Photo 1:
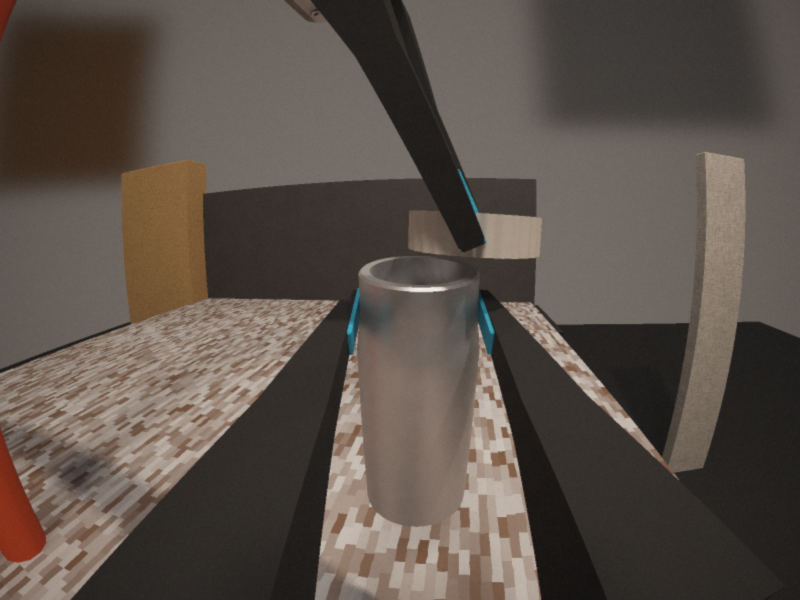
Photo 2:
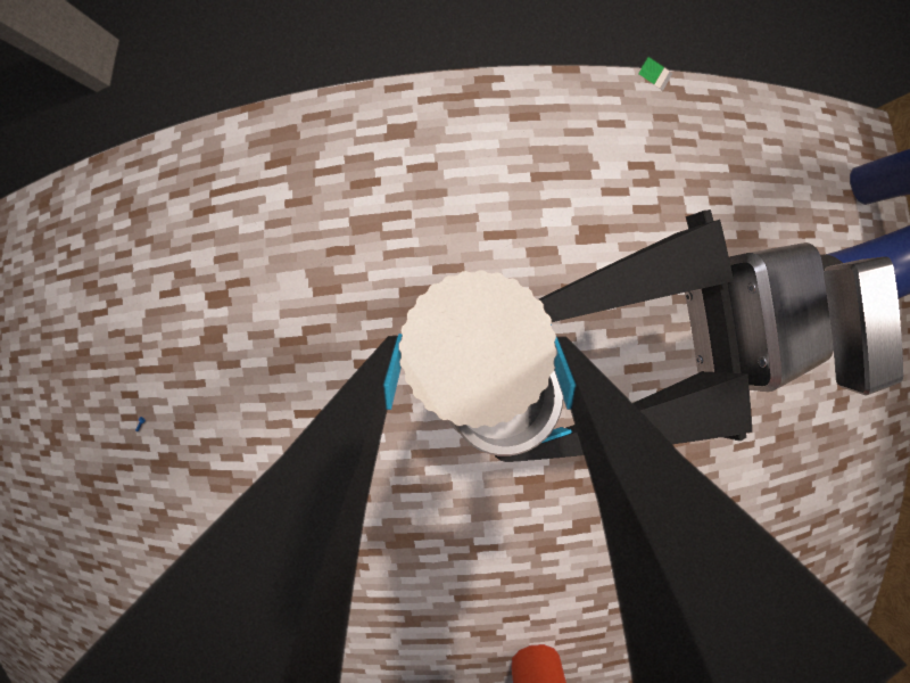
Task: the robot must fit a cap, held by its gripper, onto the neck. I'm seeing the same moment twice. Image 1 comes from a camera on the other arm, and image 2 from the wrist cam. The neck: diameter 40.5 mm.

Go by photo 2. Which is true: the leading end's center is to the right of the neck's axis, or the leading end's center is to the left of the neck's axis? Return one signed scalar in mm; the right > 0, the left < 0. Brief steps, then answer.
Leading end at (476, 348), neck at (508, 399)
Gap along the axis ≈ 4.8 mm
Pushed straight on, it lands at (474, 347)
Its miss has a component of 34.5 px to the left
Scale that way ≈ 2.93 px/mm
Offset = 34.5 / 2.93 = 11.8 mm
Answer: -11.8

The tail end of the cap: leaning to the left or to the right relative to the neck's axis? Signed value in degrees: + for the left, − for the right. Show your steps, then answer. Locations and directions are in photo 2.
Leading end at (476, 348)
10 mm back along its center line: (478, 349)
If it were straight, that would be at (482, 349)
The difference has a component of 4.6 px to the left
At about 3.29 px/mm, that's 4.6 / 3.29 = 1.4 mm
Its tail end leans asin(1.4 / 10) = 8° that way, so its leading end points to the right
Answer: 8

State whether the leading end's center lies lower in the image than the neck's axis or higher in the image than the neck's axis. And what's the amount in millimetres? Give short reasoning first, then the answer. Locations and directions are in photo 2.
Leading end at (476, 348), neck at (508, 399)
Gap along the axis ≈ 4.8 mm
Pushed straight on, it lands at (474, 347)
Its miss has a component of 52.1 px toward the top of the picture
Scale that way ≈ 2.98 px/mm
Offset = 52.1 / 2.98 = 17.5 mm
Answer: 17.5 mm higher
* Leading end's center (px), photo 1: (473, 250)
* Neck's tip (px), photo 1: (419, 269)
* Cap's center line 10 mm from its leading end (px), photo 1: (475, 222)
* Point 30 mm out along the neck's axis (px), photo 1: (419, 179)
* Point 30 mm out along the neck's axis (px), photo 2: (534, 414)
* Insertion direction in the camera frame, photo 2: [-0.14, 0.00, 0.99]
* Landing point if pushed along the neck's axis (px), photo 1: (473, 263)

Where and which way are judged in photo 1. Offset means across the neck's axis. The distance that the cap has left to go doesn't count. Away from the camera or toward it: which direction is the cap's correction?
Toward the camera.

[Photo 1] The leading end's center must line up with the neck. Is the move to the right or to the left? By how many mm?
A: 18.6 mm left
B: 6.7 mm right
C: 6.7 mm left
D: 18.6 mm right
A

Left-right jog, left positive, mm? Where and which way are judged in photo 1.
18.6 mm
